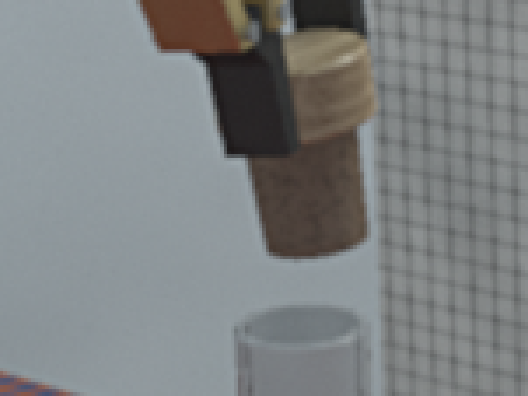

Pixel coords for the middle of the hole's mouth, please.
(301, 325)

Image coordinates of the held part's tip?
(317, 240)

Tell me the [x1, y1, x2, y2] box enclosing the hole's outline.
[245, 305, 357, 345]

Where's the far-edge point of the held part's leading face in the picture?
(316, 223)

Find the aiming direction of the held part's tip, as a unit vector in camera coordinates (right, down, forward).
[0.12, 0.94, 0.32]

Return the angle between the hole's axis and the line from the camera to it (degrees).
70°

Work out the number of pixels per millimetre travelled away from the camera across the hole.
1.4

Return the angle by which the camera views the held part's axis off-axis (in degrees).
71°

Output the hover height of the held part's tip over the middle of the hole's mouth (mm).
21.7 mm

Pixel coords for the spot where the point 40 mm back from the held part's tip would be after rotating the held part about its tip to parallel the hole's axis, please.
(310, 76)

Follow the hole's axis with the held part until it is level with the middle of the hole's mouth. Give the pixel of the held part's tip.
(321, 326)

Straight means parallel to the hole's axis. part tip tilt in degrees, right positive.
6

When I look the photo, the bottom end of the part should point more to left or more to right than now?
left

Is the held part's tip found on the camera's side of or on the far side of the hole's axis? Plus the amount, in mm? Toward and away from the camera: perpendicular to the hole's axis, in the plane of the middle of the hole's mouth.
Unclear from this view: probably between 11.0 mm to the camera's side and 0.0 mm. I'd look again from closer, or from another side.

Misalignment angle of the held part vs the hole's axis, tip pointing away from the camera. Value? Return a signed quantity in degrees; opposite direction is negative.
+2

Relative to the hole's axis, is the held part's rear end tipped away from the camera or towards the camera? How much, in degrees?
Towards, 2°
